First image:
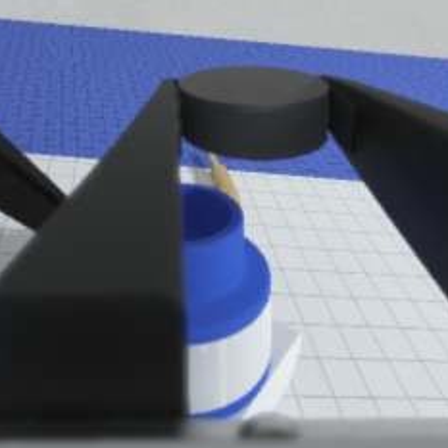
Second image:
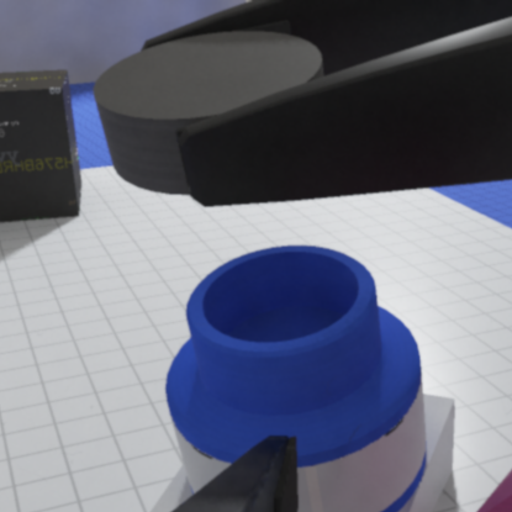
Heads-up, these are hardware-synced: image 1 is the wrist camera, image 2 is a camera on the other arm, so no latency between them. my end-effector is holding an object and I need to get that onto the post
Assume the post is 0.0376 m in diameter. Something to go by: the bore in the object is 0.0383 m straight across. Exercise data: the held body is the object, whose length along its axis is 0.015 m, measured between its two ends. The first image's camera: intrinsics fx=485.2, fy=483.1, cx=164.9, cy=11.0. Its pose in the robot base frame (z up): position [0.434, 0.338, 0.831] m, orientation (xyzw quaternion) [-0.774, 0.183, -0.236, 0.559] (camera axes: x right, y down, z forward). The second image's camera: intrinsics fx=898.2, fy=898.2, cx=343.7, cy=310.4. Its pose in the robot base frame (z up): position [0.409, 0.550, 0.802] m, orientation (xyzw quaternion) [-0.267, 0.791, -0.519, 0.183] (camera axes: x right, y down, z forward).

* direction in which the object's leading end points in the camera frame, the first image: [0.02, 0.99, 0.12]
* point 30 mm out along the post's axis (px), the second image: (256, 154)
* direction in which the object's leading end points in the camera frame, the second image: [0.10, 0.81, 0.58]
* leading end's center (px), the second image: (221, 142)
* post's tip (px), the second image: (280, 293)
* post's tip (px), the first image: (180, 211)
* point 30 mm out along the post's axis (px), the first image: (179, 115)
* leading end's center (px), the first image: (251, 130)
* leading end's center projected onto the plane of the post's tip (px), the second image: (241, 244)

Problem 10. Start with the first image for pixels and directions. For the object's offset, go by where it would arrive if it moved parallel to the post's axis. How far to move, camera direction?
4.9 mm toward the camera.

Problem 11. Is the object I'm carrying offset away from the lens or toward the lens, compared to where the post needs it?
It's offset away from the lens.
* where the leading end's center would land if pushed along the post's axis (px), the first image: (251, 205)

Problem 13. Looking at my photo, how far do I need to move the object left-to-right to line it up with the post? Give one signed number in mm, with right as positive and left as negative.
-21.4 mm

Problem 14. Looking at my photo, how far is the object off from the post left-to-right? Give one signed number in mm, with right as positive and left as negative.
+21.4 mm
